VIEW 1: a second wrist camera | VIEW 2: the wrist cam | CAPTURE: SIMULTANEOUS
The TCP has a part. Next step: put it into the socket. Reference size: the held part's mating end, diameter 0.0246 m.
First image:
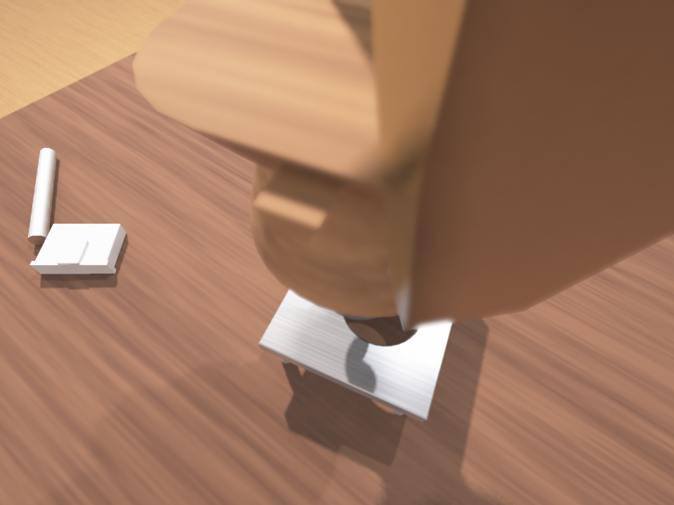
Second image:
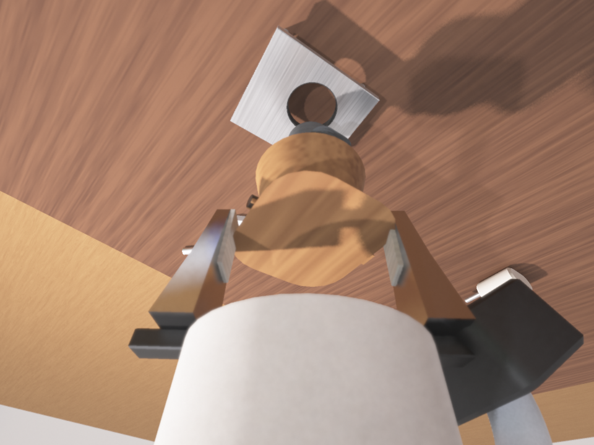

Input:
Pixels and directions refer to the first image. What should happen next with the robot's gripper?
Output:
Tilt the part's back end 2° right, pivoting on its tip. Shift the part 9.2 mm right and 4.2 mm to the far side. Then guide it straight in.
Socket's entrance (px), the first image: [382, 306]
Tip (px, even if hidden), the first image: [359, 282]
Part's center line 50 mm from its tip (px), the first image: [374, 151]
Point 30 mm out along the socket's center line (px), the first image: [399, 260]
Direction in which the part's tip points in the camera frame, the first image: [0.00, 0.53, 0.85]
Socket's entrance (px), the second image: [311, 108]
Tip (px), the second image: [310, 141]
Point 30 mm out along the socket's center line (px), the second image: [311, 133]
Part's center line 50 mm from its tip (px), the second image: [309, 204]
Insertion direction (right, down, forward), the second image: [0.04, -0.68, 0.74]
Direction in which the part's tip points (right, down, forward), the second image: [0.04, -0.71, 0.70]
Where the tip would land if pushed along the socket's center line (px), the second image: [310, 125]
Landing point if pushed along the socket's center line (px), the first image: [353, 309]

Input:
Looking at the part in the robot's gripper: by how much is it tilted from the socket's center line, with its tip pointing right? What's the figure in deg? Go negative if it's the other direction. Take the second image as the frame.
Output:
0
